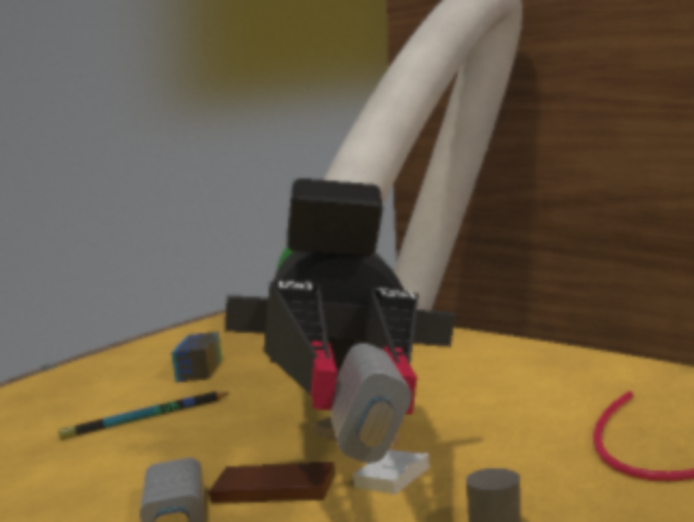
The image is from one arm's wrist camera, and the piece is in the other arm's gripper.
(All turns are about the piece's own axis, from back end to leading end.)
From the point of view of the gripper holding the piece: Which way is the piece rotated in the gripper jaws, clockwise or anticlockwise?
Anticlockwise
